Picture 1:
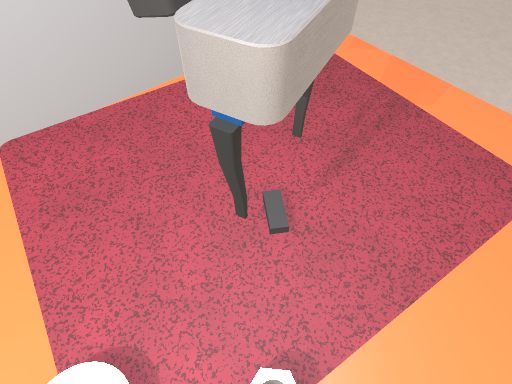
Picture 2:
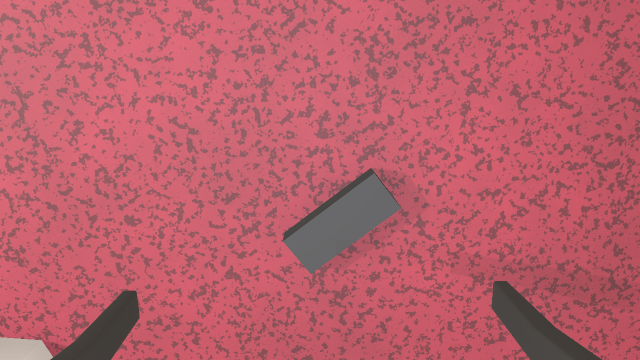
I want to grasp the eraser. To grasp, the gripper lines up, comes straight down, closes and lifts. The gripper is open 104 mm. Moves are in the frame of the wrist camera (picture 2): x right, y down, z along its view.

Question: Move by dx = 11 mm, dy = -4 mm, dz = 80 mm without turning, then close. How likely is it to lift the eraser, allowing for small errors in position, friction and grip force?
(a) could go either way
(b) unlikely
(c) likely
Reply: a

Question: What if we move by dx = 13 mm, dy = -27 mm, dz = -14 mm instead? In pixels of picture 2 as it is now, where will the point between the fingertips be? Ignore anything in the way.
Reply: (366, 211)
